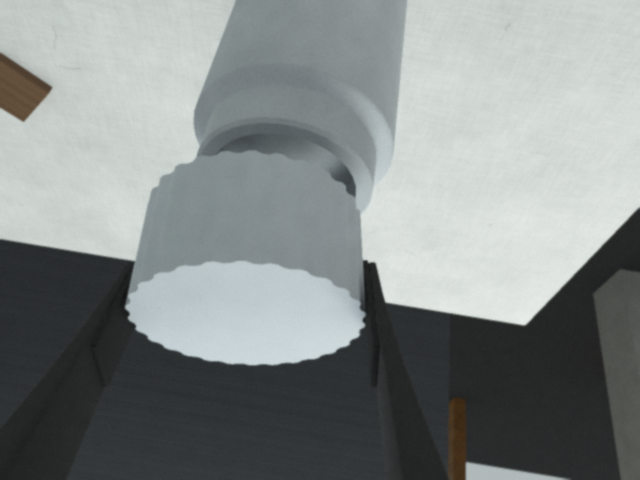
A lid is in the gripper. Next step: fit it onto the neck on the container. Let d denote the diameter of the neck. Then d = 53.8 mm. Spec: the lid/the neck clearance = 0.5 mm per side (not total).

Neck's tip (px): (283, 185)
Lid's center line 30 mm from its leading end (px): (248, 318)
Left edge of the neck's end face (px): (198, 164)
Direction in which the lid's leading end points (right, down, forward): [0.00, -0.83, 0.55]

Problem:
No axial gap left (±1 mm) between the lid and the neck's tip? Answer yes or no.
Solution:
No
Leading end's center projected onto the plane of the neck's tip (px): (266, 180)

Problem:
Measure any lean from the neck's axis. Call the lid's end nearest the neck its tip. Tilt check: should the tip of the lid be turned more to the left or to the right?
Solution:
right

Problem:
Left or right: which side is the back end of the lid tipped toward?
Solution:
Right

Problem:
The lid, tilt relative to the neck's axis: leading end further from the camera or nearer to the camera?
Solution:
Further
